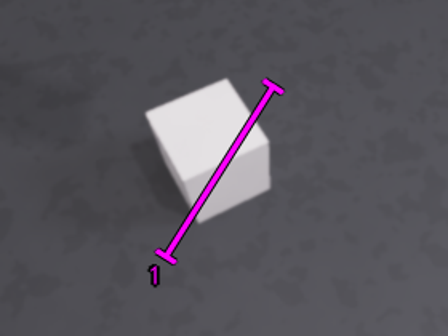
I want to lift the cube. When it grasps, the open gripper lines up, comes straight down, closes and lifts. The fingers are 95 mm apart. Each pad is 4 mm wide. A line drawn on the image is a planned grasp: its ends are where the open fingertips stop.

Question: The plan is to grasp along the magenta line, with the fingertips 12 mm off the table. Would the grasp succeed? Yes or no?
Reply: Yes
